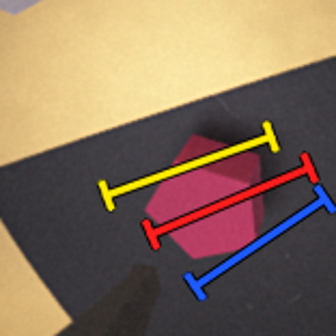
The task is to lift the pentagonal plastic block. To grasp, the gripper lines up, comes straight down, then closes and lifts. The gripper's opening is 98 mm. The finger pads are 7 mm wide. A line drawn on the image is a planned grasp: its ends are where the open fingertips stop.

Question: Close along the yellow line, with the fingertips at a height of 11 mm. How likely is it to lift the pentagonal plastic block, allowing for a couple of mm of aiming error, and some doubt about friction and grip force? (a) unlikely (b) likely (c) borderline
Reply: a
